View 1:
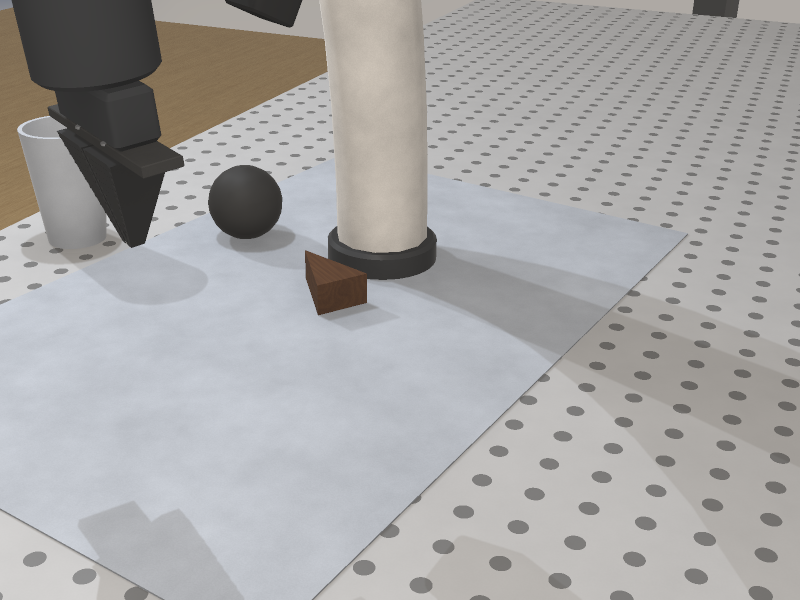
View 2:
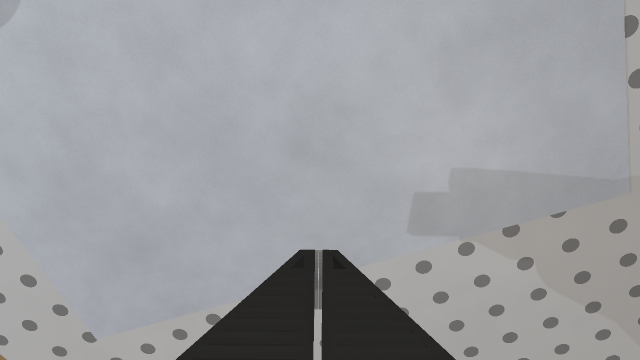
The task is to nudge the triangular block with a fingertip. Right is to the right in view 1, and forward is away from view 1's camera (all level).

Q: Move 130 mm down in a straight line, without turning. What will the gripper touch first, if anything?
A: The table
